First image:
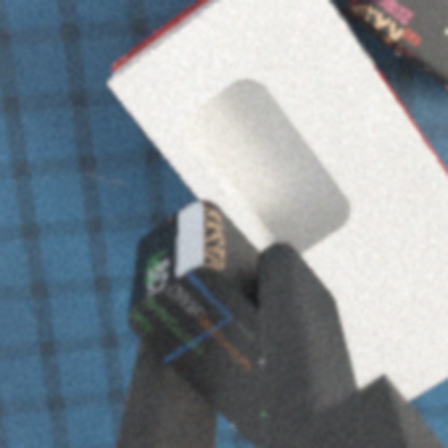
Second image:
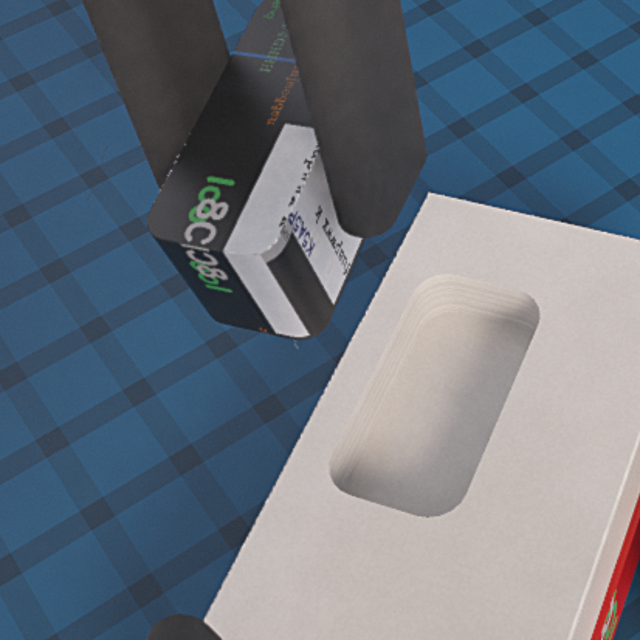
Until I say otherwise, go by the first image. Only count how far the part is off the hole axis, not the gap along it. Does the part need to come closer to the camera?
Yes.
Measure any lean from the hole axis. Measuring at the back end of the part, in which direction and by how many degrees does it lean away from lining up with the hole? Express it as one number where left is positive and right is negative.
-2.1°
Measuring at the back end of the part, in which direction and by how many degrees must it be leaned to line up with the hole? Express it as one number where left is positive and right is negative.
+2.1°
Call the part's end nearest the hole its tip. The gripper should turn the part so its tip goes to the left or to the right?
So the tip goes to the right.
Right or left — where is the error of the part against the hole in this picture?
Left
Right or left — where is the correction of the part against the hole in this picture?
Right
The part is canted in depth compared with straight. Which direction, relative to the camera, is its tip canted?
Toward the camera
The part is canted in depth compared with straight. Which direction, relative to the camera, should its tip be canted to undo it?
Away from the camera
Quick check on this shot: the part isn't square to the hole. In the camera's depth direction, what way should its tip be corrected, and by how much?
Away from the camera, 8.5°
